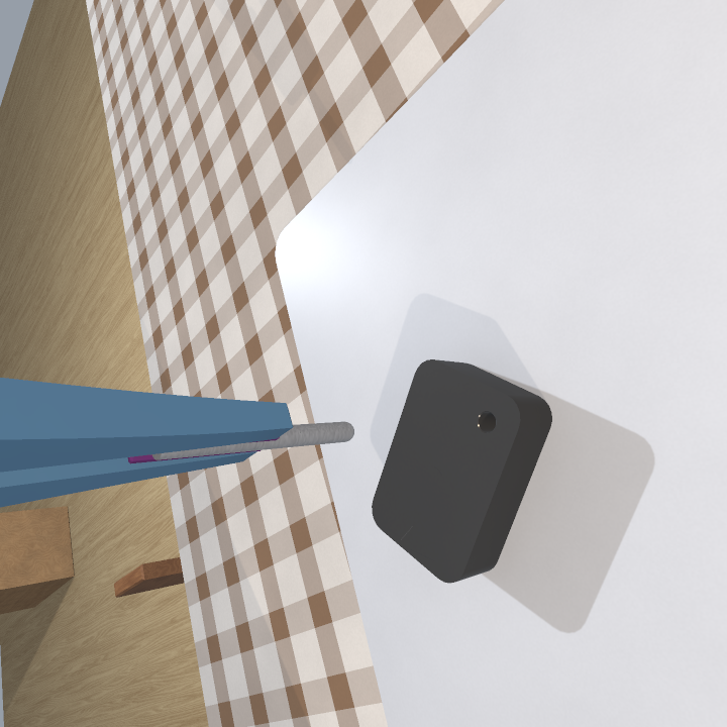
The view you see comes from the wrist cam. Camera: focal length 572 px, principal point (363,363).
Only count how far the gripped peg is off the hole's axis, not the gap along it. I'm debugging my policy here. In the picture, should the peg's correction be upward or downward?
Upward
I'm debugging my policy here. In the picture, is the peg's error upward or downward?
Downward
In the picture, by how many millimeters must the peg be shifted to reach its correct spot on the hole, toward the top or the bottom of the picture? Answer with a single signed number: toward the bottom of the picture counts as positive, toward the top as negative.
-1 mm
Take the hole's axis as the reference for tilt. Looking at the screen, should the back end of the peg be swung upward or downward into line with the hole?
upward
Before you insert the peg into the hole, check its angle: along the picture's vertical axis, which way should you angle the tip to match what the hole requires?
Down
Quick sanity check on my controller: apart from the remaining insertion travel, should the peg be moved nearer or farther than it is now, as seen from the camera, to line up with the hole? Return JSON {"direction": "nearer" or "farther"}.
{"direction": "nearer"}
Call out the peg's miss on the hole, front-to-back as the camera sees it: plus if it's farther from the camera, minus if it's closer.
+3 mm
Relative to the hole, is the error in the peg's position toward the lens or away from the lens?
Away from the lens
